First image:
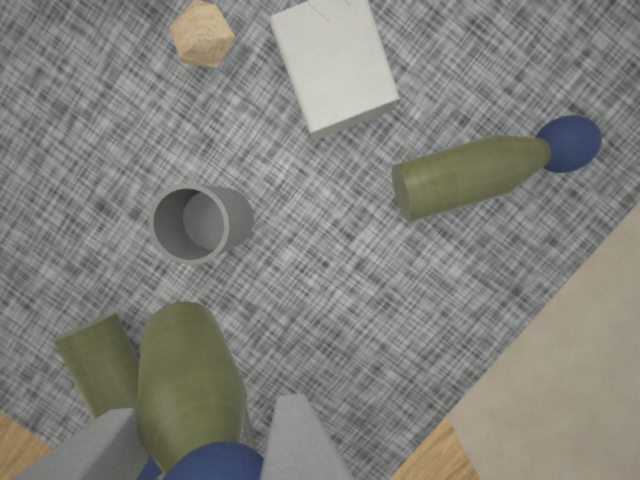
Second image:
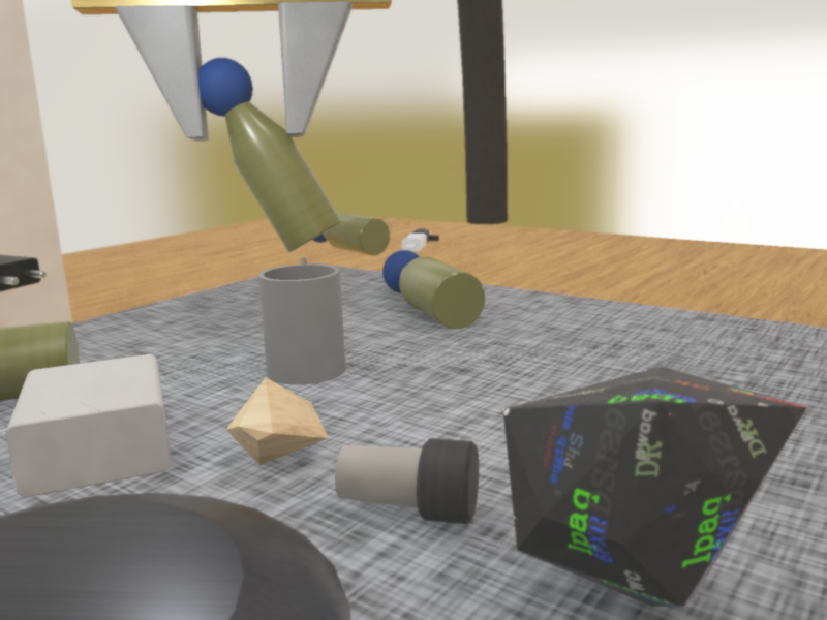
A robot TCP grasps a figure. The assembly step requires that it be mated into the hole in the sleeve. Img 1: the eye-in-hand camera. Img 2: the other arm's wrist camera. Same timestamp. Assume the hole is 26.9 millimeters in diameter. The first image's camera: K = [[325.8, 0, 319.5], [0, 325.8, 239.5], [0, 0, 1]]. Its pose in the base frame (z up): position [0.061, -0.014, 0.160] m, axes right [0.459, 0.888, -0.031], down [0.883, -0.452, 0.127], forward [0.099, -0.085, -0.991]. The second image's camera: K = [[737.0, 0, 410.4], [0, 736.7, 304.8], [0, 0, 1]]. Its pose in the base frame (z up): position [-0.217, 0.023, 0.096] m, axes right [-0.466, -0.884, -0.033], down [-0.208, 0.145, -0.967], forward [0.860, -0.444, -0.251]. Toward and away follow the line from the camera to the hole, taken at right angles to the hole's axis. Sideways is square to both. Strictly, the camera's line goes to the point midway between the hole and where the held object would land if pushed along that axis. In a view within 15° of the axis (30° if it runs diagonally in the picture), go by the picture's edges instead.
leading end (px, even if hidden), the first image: [181, 334]
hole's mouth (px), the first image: [188, 224]
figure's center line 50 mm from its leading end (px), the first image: [199, 430]
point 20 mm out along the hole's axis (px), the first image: [161, 229]
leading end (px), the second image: [315, 237]
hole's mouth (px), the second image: [299, 272]
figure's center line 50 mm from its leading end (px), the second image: [252, 134]
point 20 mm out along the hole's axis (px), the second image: [295, 219]
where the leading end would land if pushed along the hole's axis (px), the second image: [316, 252]
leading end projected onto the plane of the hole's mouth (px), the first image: [189, 327]

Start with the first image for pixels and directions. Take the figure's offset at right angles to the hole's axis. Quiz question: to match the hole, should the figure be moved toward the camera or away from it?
Toward it

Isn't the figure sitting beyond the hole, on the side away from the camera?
Yes

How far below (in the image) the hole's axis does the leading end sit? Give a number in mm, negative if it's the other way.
34

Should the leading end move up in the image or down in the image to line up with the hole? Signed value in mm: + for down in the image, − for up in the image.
-34

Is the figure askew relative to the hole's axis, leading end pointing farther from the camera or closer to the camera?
farther
